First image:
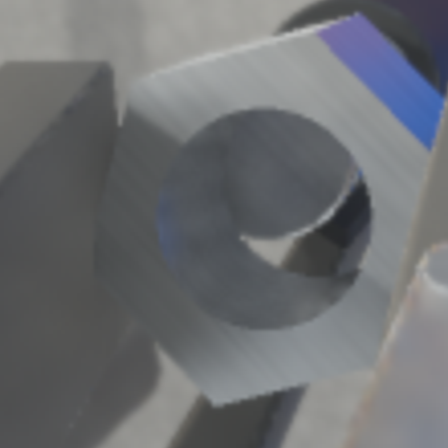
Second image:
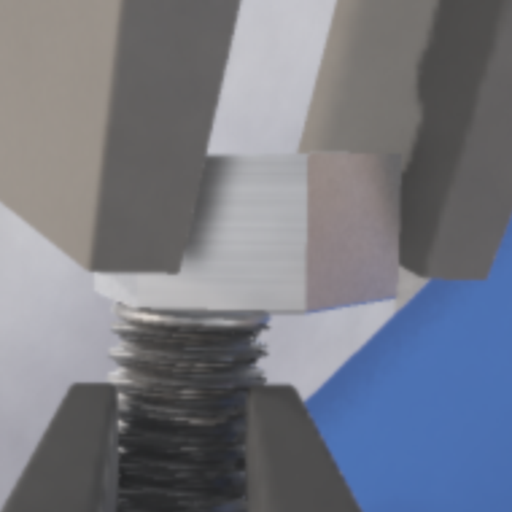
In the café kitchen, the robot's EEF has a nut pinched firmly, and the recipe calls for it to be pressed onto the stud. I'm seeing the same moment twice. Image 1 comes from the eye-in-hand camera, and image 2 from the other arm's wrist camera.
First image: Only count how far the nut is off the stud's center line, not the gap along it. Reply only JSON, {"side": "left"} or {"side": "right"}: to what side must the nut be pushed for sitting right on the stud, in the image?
{"side": "left"}
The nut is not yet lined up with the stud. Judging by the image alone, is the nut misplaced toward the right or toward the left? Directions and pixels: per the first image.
Toward the right
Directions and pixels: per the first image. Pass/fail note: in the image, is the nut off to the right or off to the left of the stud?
Off to the right
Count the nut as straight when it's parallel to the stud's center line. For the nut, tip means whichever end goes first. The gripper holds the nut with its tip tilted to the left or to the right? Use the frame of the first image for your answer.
The tip is tilted to the right.
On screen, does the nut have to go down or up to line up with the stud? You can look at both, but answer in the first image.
Up
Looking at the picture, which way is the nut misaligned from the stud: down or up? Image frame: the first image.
Down
